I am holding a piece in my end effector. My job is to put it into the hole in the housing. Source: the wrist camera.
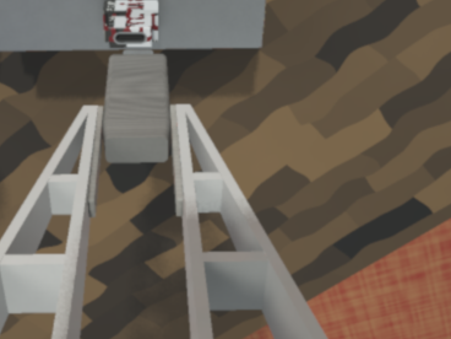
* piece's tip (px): (138, 53)
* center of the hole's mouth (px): (130, 38)
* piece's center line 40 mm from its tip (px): (136, 138)
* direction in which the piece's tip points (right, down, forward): [-0.01, -0.49, 0.87]
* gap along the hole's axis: 9.8 mm
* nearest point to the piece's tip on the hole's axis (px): (129, 53)
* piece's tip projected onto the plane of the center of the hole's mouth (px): (138, 37)

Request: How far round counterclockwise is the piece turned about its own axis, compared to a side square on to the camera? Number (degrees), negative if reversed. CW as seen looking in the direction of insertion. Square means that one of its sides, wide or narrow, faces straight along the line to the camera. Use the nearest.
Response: 1.9

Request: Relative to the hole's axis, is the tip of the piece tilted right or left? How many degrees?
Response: 0.0°
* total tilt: 0.0°
